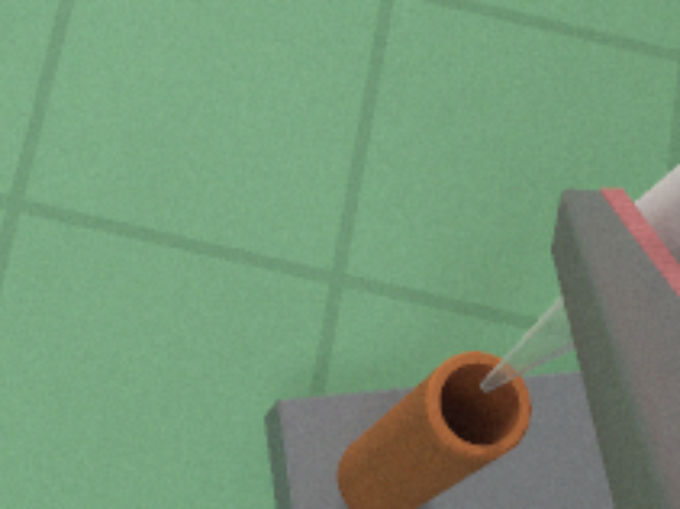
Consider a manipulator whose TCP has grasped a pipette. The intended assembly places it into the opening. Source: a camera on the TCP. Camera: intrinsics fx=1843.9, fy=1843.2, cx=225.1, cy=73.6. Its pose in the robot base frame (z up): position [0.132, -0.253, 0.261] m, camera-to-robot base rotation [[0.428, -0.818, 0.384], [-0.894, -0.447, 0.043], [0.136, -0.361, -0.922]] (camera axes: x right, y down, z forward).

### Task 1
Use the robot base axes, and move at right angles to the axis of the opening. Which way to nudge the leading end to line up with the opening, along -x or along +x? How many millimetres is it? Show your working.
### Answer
Move right ≈ 0.2 mm, along [0.43, -0.90, 0.00]
Move toward the bottom of the picture ≈ 1.3 mm, along [-0.90, -0.43, 0.00]
x: 0.2 × 0.43 + 1.3 × -0.9 = -1.1 mm
Answer: 1.1 mm -x
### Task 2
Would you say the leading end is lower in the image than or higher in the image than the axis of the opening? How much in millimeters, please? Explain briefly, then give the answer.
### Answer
Leading end at [484, 387], opening at [479, 404]
Gap along the axis ≈ 2.9 mm
Pushed straight in, it lands at [477, 392]
Its miss has a component of 11.5 px toward the top of the picture
Scale that way ≈ 9.02 px/mm
Offset = 11.5 / 9.02 = 1.3 mm
Answer: 1.3 mm higher
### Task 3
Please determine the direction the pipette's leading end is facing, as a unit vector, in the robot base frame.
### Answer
[-0.01, 0.01, -1.00]
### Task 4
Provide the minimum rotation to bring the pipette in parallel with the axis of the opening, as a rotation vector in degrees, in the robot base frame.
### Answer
[0, -1, 0]
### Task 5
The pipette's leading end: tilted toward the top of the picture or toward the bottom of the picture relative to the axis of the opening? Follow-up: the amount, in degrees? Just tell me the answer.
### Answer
0°
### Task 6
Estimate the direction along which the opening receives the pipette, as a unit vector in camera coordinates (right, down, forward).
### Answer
[-0.14, 0.36, 0.92]
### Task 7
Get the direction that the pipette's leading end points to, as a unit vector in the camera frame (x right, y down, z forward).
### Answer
[-0.15, 0.37, 0.92]
